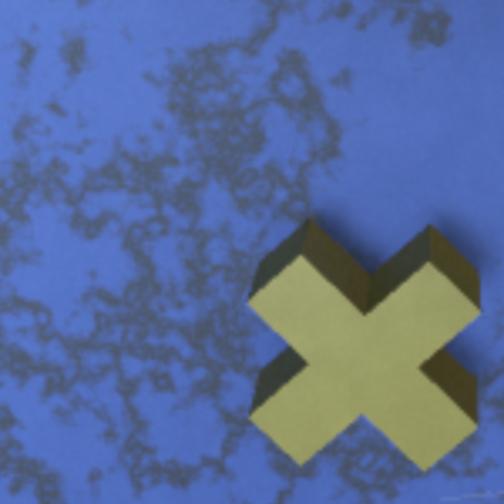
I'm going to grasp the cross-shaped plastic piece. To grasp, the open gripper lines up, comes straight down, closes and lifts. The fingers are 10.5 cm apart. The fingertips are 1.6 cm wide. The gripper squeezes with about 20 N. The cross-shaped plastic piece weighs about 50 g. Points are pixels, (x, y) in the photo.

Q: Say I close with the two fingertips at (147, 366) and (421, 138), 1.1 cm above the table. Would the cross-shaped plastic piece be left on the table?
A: No.
